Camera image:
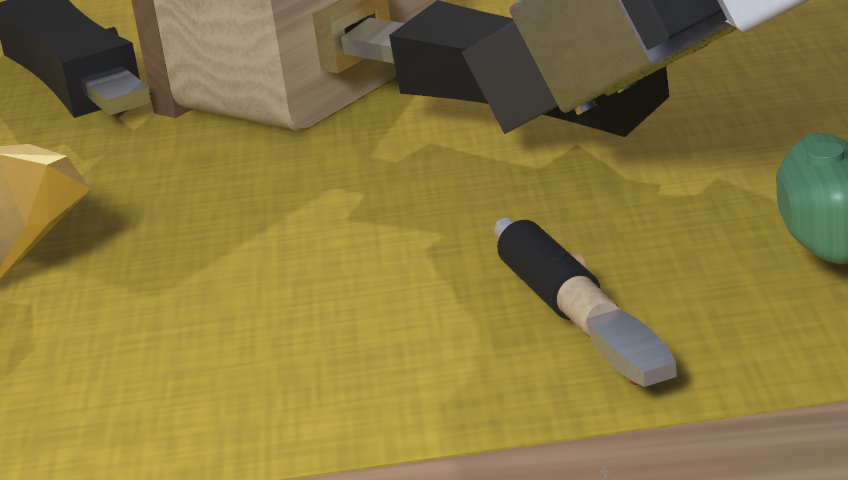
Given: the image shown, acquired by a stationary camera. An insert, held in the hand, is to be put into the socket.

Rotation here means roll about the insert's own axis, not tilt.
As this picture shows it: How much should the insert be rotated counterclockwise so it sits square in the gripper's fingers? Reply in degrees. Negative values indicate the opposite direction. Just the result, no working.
-9
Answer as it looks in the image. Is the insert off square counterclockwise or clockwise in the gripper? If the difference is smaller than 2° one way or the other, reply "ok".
Counterclockwise
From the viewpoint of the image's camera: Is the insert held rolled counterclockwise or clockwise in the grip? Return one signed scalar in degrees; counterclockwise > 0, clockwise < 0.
9
